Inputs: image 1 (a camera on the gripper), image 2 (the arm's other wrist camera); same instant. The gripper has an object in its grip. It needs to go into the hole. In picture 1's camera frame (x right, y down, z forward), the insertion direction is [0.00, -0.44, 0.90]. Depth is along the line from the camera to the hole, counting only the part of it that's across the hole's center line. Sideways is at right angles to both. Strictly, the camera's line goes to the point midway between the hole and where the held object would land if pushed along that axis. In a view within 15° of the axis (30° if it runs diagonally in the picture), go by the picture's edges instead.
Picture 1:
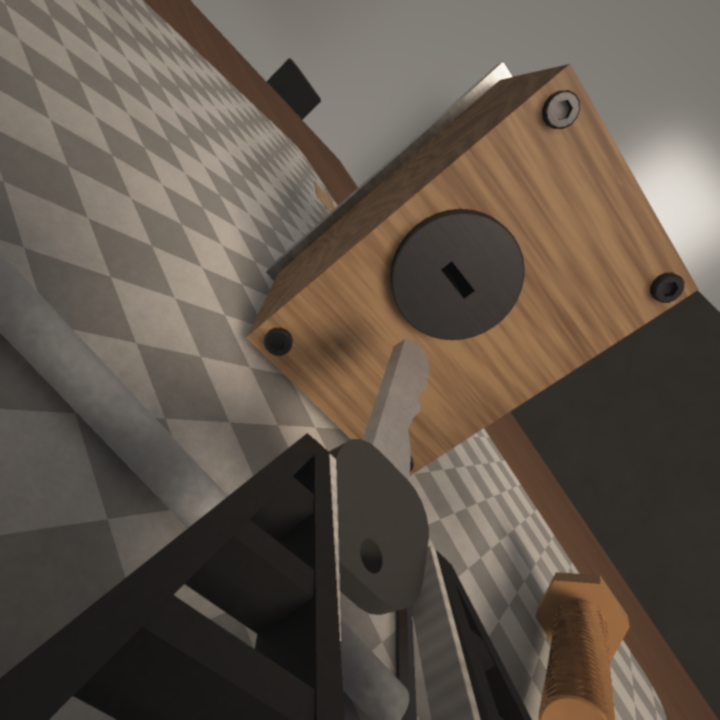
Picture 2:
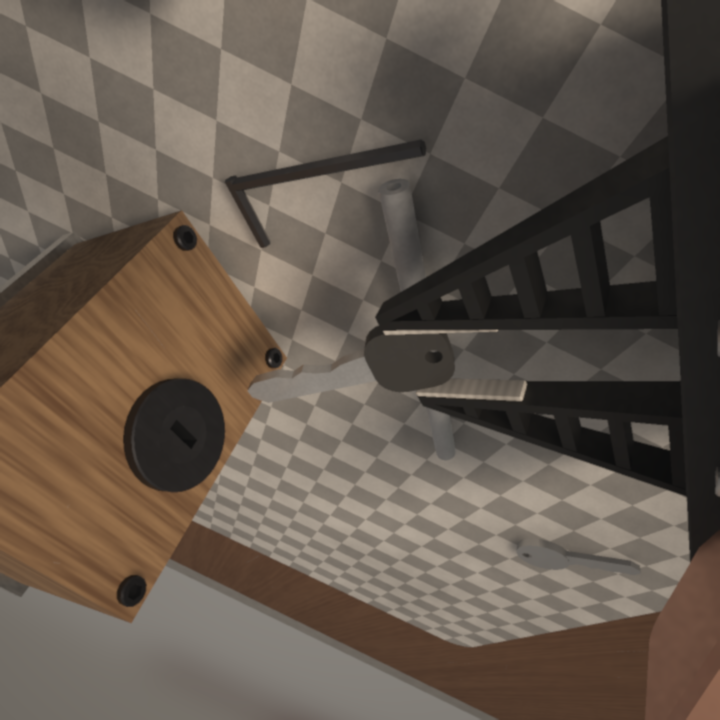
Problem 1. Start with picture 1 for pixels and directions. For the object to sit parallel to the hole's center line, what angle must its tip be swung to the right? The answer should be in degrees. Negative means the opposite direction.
-15
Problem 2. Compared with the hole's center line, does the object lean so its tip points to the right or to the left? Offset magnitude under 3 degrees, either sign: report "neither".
right
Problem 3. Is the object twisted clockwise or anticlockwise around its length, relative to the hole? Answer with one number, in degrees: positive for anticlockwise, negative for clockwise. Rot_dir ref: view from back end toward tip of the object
1
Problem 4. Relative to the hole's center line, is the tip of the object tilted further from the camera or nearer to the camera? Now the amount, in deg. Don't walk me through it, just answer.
2 degrees nearer
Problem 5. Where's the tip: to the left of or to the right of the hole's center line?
left
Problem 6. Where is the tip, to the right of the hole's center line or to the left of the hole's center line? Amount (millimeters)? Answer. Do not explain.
13.2 mm left
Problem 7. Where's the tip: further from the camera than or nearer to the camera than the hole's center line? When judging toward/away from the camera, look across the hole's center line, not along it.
further
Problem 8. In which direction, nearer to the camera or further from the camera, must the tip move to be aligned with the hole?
nearer
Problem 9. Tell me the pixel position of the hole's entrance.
(458, 280)
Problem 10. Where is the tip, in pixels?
(415, 350)
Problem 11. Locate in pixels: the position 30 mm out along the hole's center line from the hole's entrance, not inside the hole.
(490, 335)
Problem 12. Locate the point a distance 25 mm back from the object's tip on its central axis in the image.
(393, 433)
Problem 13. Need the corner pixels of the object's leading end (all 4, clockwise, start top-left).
(405, 348), (416, 342), (424, 351), (413, 357)
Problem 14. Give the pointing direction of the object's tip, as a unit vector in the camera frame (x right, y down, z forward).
[0.23, -0.54, 0.81]
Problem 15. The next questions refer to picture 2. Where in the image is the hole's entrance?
(183, 434)
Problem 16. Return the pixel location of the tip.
(251, 390)
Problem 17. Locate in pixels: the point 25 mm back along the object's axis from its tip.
(340, 371)
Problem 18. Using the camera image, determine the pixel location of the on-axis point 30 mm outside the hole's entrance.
(272, 437)
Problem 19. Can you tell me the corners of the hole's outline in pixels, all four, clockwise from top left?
(176, 419), (197, 440), (191, 449), (169, 428)
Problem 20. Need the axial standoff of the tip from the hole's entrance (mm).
15.1
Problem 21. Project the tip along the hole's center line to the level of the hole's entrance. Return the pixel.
(210, 391)
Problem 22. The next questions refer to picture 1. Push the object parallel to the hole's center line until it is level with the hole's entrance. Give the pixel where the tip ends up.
(408, 321)
